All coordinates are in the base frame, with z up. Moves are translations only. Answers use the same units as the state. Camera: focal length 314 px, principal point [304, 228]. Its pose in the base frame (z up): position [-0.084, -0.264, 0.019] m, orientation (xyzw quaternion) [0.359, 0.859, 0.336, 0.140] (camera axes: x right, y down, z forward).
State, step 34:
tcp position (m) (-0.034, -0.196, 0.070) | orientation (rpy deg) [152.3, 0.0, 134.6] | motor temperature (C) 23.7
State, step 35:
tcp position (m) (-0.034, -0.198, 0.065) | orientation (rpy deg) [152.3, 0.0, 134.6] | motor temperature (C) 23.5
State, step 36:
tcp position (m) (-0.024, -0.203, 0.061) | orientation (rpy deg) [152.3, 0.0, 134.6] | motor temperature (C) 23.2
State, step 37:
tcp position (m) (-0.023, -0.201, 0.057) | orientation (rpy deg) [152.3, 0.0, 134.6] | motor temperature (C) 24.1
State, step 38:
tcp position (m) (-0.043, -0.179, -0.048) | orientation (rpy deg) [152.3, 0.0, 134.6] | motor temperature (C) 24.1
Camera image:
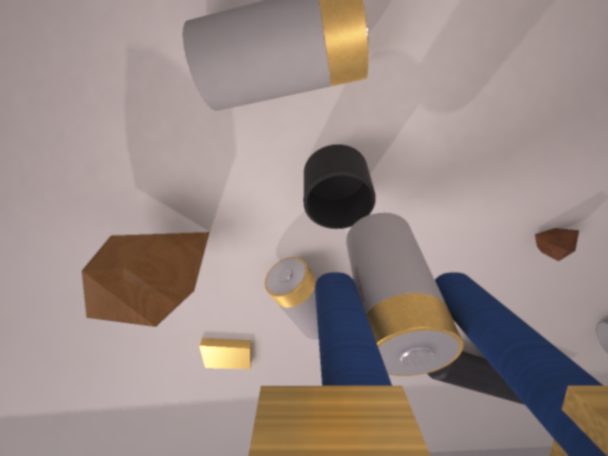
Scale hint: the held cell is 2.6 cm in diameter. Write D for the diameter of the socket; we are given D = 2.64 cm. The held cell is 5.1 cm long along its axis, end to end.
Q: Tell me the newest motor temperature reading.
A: 24.1 C
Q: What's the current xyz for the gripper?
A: (-0.043, -0.179, -0.048)
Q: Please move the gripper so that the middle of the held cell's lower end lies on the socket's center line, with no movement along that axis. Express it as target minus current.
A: (0.003, -0.019, 0.000)
